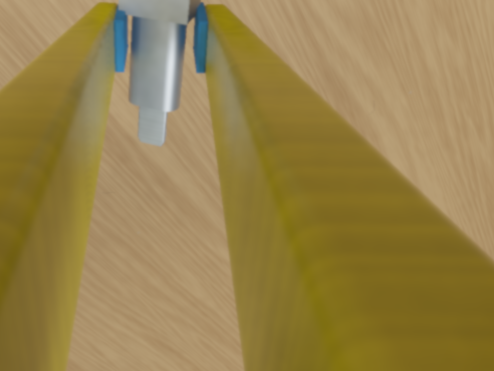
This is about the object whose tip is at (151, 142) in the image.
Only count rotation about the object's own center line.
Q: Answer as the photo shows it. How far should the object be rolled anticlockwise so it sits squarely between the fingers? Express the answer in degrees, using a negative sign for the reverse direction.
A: 18
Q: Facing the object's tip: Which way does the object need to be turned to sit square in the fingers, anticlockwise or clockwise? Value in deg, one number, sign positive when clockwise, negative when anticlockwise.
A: 18
